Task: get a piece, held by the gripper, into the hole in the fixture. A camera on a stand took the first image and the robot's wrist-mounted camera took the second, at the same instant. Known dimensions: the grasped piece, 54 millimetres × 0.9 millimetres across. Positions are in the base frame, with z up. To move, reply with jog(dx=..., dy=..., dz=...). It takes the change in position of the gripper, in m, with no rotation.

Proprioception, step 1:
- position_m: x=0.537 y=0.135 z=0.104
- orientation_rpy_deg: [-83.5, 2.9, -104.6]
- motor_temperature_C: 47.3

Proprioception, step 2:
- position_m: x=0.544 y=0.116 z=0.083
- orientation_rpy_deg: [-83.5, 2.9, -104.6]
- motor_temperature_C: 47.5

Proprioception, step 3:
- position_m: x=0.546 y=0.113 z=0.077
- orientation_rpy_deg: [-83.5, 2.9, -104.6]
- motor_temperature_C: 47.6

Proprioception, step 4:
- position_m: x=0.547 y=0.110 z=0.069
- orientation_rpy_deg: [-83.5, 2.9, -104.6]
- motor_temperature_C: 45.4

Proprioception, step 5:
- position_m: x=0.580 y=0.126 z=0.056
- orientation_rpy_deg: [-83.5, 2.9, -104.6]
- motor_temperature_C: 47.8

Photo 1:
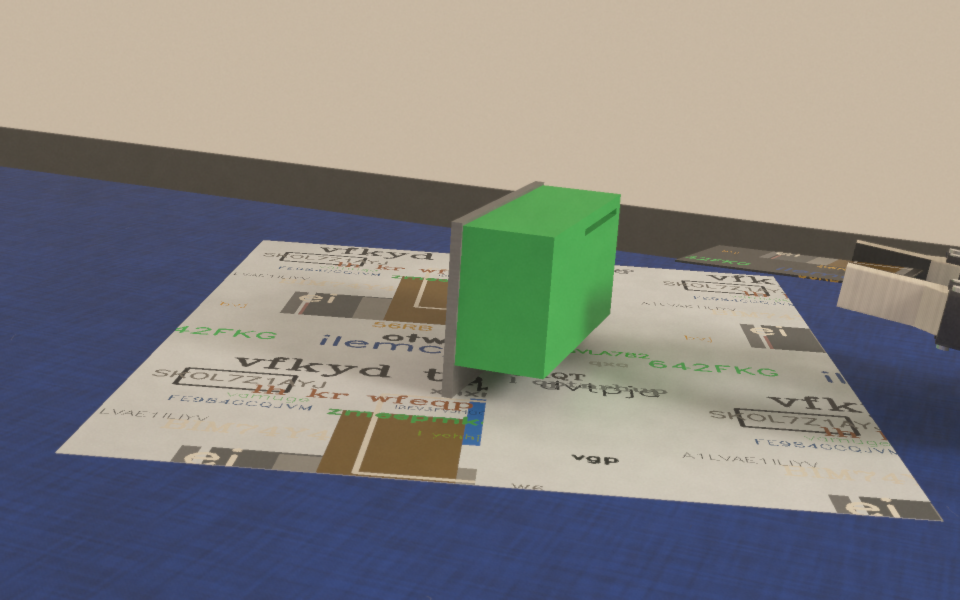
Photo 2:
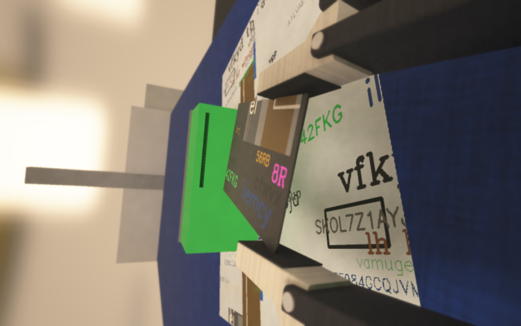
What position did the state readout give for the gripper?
x=0.580 y=0.126 z=0.056
